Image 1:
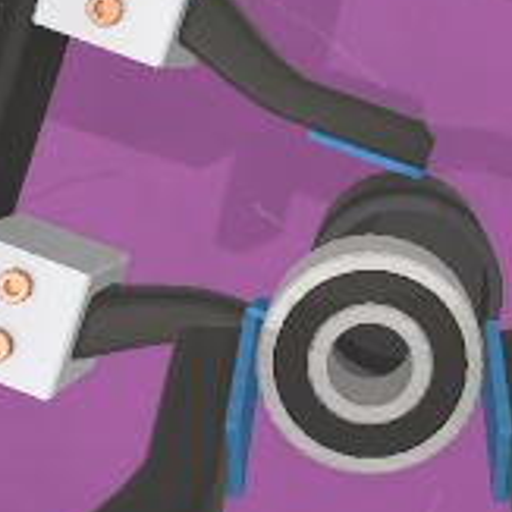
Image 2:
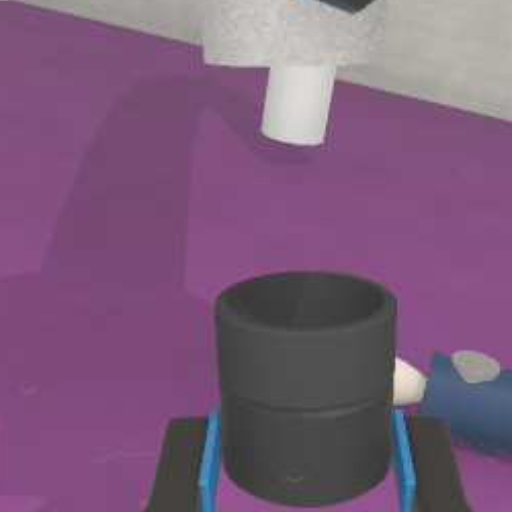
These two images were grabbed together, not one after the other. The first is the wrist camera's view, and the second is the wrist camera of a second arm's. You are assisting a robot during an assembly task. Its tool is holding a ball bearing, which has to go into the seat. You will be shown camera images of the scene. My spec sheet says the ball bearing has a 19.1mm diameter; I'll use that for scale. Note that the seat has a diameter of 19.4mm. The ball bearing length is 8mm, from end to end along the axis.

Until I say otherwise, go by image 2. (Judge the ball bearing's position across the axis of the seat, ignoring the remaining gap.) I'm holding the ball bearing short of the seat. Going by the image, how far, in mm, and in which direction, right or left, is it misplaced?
1 mm, left
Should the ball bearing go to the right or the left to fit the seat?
It should go to the right.
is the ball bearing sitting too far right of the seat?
no
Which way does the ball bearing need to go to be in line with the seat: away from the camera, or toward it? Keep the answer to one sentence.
It needs to go away from the camera.
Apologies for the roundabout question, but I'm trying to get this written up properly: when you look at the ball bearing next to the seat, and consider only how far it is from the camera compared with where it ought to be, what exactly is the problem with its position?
It's too close to the camera
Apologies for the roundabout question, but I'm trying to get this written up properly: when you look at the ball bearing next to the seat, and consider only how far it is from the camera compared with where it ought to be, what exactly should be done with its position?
Move it farther from the camera
